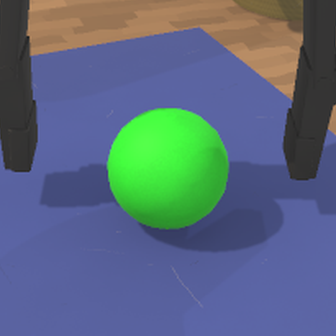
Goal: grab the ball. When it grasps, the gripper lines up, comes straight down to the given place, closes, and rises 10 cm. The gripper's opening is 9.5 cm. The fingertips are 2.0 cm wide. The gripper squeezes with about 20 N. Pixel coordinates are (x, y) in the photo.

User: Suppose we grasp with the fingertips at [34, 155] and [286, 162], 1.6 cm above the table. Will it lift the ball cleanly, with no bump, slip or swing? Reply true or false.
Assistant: true
